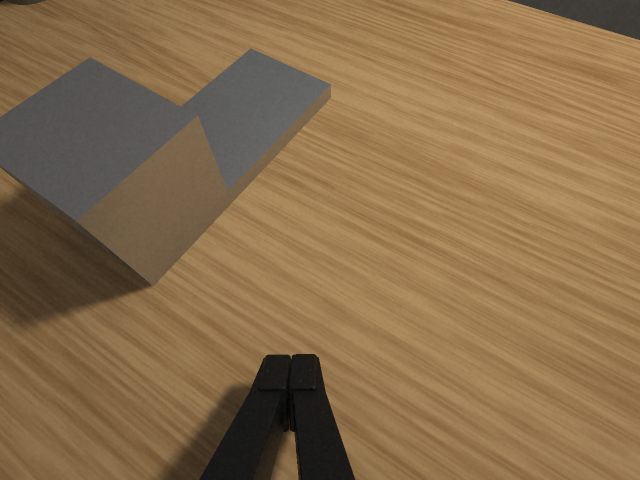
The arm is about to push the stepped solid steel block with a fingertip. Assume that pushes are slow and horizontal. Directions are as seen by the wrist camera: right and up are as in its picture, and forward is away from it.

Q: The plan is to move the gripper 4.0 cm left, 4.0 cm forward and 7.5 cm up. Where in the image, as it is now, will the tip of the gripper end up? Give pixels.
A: (210, 174)

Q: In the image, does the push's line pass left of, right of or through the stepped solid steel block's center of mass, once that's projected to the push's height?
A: Right of it

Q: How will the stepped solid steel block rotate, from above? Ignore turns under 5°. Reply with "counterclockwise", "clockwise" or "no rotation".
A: counterclockwise
